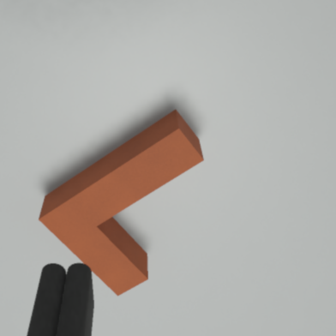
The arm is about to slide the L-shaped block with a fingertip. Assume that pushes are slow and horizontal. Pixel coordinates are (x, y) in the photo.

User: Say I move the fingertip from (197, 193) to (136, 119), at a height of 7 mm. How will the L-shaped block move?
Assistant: It slides, and turns counterclockwise by about 35° (seen from above).
